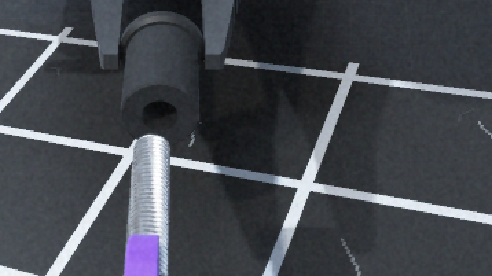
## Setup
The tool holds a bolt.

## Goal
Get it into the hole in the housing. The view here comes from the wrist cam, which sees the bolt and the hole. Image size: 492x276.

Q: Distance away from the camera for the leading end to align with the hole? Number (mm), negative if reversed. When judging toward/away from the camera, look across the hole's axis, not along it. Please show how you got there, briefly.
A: Leading end at (152, 148), hole at (159, 116)
Gap along the axis ≈ 20.3 mm
Pushed straight in, it lands at (155, 78)
Its miss has a component of 37.1 px toward the camera
Scale that way ≈ 4.57 px/mm
Offset = 37.1 / 4.57 = 8.1 mm
=> 8.1
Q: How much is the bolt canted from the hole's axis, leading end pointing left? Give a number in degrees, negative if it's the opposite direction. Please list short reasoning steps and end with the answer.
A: Leading end at (152, 148)
20 mm back along its center line: (147, 236)
If it were straight, that would be at (147, 236)
The difference has a component of 0.0 px left
At about 7.22 px/mm, that's 0.0 / 7.22 = 0.0 mm
Its back end leans asin(0.0 / 20) = 0° that way
=> 0
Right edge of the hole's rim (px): (178, 116)
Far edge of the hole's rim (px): (159, 130)
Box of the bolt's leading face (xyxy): [133, 134, 170, 162]
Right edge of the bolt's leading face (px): (170, 149)
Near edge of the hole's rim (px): (160, 100)
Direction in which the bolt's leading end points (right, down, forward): [0.04, -0.58, 0.82]
